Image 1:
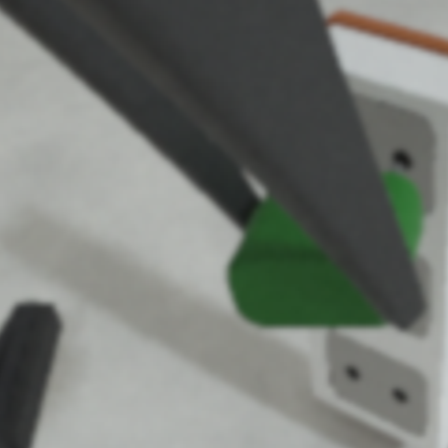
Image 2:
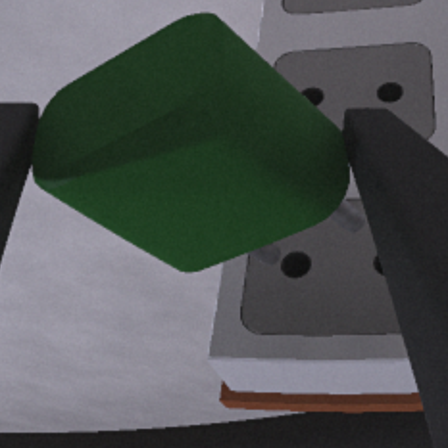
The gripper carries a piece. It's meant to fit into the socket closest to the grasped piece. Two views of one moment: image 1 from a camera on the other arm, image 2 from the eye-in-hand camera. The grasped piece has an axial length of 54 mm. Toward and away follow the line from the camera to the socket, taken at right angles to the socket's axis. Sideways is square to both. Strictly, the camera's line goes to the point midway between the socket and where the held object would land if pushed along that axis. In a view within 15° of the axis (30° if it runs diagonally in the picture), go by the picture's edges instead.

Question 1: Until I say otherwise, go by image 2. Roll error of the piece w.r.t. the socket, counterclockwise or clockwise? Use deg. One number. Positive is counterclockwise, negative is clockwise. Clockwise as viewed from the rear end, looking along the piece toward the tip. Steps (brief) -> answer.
Across its tip, its midline runs from (264, 260) to (366, 218)
Matched to the socket, that would run from (264, 251) to (366, 227)
So it's rolled about 10° counterclockwise
Answer: 10
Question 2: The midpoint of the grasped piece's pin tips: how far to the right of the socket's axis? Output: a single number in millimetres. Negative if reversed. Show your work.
Tip at (313, 240), socket at (342, 263)
Gap along the axis ≈ 11.2 mm
Pushed straight in, it lands at (322, 266)
Its miss has a component of 19.8 px left
Scale that way ≈ 4.95 px/mm
Offset = 19.8 / 4.95 = 4.0 mm
Answer: -4.0
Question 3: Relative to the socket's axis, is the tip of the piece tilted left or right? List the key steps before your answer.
Tip at (313, 240)
50 mm back along its center line: (133, 111)
If it were straight, that would be at (258, 71)
The difference has a component of 135.7 px left
At about 6.79 px/mm, that's 135.7 / 6.79 = 20.0 mm
Its rear end leans asin(20.0 / 50) = 24° that way, so its tip points right
Answer: Right
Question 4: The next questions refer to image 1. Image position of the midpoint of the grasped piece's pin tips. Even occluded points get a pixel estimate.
(360, 171)
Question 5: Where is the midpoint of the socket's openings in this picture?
(372, 149)
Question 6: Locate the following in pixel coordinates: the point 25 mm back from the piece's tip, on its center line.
(339, 222)
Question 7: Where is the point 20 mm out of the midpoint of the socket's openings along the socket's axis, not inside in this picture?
(328, 184)
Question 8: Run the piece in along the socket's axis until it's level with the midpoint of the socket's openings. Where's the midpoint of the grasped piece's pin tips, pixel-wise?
(385, 152)
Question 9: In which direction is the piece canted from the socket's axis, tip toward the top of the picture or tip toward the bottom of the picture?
Up
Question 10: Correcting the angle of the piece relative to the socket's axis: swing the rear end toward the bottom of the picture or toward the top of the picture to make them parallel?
Up
